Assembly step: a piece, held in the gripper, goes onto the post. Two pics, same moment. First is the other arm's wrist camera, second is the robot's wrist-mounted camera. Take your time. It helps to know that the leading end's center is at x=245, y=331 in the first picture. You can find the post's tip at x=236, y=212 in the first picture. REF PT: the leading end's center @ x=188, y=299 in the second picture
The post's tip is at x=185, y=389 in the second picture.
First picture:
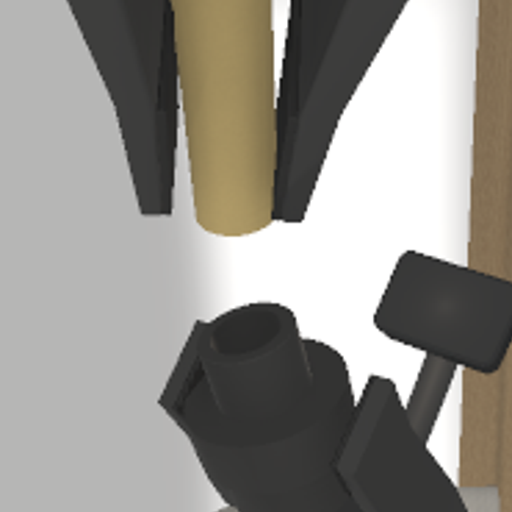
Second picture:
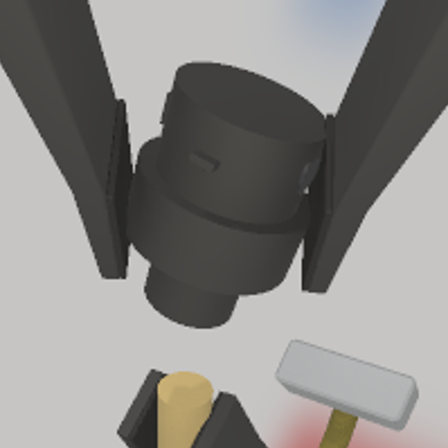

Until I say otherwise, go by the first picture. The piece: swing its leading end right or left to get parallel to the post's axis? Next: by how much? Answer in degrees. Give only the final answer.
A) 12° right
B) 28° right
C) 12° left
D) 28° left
A
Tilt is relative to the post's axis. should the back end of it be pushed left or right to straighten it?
left
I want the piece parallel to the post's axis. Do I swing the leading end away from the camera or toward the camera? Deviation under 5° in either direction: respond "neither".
toward
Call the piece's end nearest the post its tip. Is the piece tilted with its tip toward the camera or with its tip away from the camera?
It's tilted 8° with its tip away from the camera.
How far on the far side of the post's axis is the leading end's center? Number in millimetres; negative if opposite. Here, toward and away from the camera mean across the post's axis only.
0.0
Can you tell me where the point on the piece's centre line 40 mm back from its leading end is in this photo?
x=288, y=466
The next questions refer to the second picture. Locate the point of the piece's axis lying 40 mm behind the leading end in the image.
x=244, y=131
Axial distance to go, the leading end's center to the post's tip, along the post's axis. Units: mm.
28.5 mm
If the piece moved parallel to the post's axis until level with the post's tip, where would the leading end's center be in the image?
x=185, y=389
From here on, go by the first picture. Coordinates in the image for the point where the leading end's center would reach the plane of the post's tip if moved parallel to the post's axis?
x=236, y=212
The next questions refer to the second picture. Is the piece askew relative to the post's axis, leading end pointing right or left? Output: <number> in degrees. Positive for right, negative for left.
-14
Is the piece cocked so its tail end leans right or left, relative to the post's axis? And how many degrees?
right, 14°
